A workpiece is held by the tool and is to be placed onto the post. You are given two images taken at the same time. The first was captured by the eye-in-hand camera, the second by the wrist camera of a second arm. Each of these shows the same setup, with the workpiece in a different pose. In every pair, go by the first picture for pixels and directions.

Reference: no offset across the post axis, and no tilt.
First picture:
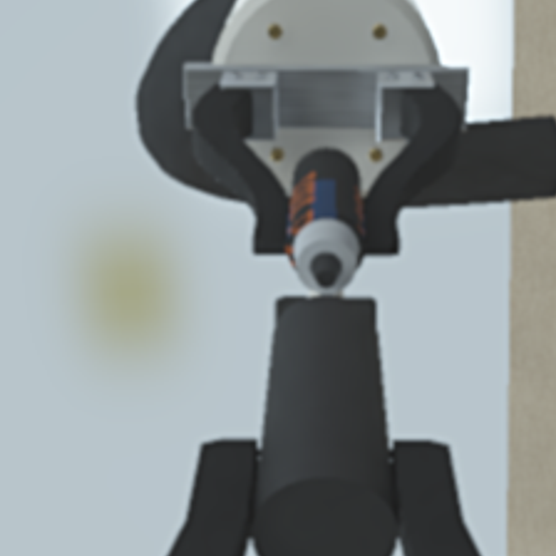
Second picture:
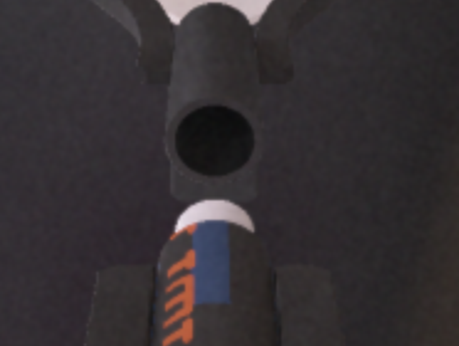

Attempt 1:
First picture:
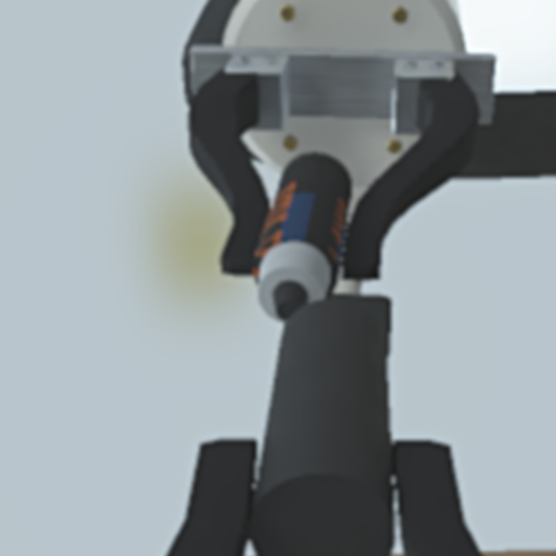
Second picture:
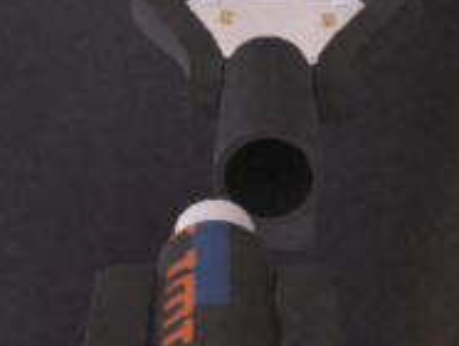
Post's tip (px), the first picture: x=286, y=311
